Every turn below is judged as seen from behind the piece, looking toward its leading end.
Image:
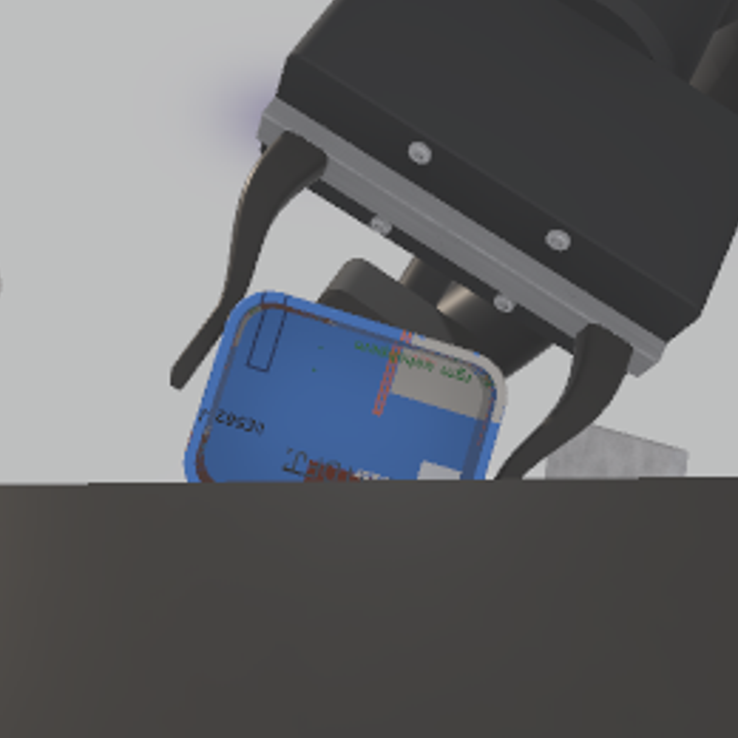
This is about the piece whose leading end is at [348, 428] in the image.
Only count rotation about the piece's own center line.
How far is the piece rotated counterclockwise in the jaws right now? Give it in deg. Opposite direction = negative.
-15.0
